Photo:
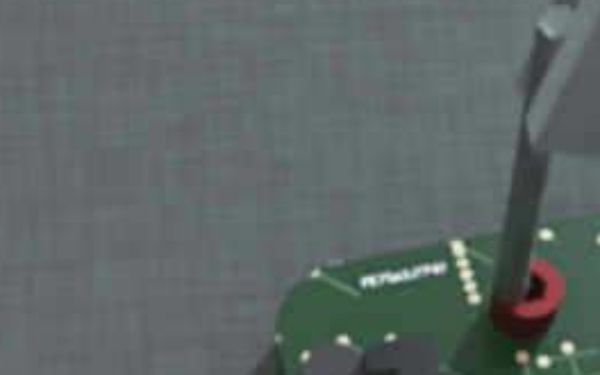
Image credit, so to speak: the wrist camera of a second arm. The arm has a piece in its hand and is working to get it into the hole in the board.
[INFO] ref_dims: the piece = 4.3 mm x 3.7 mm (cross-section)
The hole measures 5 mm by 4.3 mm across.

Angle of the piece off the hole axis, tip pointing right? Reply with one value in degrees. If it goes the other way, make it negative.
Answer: 2
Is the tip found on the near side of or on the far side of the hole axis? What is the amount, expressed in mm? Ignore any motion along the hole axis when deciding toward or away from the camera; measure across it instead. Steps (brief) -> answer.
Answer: Tip at (510, 289), hole at (528, 286)
Gap along the axis ≈ 0.2 mm
Pushed straight in, it lands at (510, 290)
Its miss has a component of 8.0 px to the near side
Scale that way ≈ 7.01 px/mm
Offset = 8.0 / 7.01 = 1.1 mm
So: 1.1 mm to the near side
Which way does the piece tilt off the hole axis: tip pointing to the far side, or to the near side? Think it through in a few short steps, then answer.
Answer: If it were straight, the piece would be seen about 31° from end-on
It's seen about 29° from end-on
Its back end leans 31 - 29 = 2° to the near side, so its tip points to the far side
So: Far side
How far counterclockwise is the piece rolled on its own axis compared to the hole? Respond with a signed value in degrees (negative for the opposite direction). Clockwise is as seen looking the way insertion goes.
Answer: -9
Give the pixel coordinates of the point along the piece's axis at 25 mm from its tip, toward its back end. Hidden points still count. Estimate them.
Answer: (530, 179)
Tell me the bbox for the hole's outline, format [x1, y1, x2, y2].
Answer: [509, 270, 547, 303]
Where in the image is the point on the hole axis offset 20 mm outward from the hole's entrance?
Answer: (552, 195)
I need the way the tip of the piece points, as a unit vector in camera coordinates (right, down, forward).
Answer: [-0.01, 0.47, 0.88]
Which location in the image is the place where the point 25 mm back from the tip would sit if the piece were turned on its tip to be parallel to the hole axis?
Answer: (538, 173)
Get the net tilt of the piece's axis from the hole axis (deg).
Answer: 3
